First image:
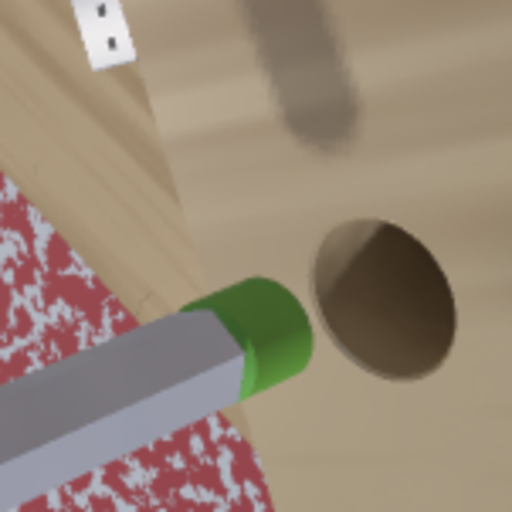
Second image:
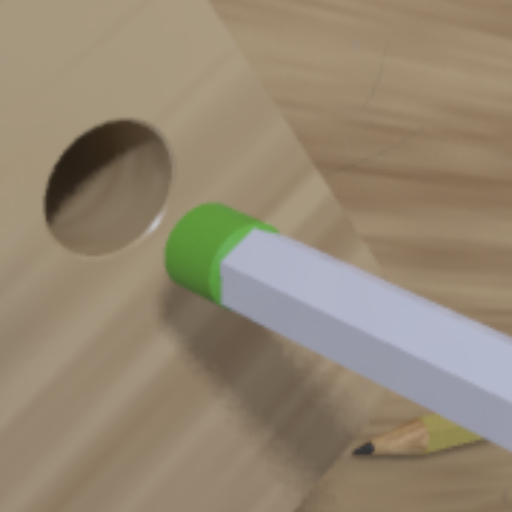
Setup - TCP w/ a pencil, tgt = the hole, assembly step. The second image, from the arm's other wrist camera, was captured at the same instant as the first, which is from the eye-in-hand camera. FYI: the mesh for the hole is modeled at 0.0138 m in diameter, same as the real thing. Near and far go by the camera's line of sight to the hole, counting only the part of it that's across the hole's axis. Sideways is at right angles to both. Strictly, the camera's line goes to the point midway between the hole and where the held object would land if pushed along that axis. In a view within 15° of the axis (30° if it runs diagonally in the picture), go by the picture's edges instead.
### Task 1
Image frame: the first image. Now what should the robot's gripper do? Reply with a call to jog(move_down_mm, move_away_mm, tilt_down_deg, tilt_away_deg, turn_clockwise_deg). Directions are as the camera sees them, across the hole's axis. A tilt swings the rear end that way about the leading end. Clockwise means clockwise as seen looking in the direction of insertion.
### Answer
jog(1.5, 0.9, 0, 0, 0)
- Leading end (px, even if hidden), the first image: (277,323)
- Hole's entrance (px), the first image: (380,298)
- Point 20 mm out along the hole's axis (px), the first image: (230,366)
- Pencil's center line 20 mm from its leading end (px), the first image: (111,398)
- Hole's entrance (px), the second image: (112,189)
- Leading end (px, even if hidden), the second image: (197,242)
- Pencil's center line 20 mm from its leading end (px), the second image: (329,305)
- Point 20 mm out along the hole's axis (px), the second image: (231,244)
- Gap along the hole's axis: 13.9 mm
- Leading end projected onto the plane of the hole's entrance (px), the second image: (116,204)
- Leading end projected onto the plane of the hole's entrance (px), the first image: (379,278)
